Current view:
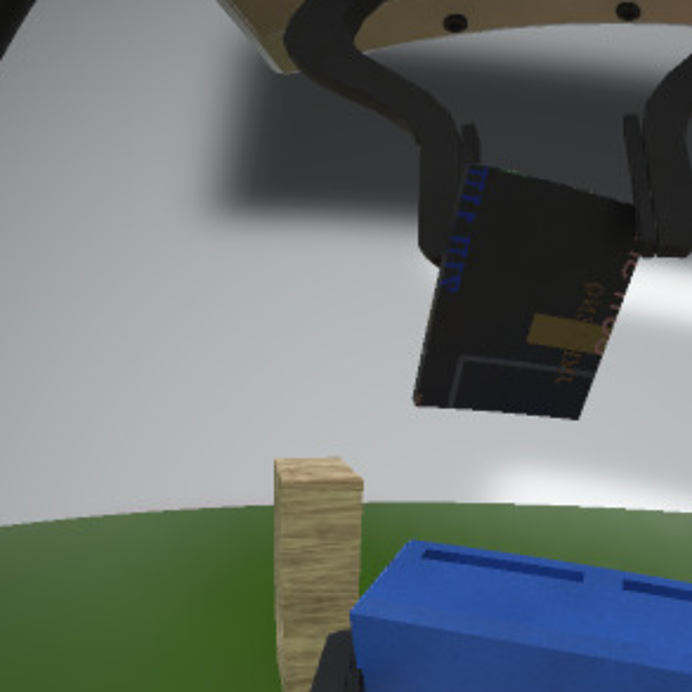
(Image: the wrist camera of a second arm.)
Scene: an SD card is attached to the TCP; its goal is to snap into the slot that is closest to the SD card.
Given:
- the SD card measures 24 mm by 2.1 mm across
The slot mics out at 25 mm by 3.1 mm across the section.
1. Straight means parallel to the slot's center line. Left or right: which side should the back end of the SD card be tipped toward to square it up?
Left

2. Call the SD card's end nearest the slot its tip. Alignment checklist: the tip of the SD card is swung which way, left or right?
left

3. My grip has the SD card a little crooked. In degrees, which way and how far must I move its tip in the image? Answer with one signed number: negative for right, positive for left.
-13°

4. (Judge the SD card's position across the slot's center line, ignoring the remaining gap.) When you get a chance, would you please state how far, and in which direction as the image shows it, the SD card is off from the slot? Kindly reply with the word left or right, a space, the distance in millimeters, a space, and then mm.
left 1 mm

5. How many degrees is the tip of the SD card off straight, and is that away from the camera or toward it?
11°, away from the camera

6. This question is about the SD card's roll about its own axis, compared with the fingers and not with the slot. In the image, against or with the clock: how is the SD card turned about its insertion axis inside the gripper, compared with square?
against the clock

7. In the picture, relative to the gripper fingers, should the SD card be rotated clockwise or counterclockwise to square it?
It should be rotated clockwise.

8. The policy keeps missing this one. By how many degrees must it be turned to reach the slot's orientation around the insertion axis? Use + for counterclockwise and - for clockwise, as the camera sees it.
-34°

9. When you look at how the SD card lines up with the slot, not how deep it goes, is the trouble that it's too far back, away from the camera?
Yes
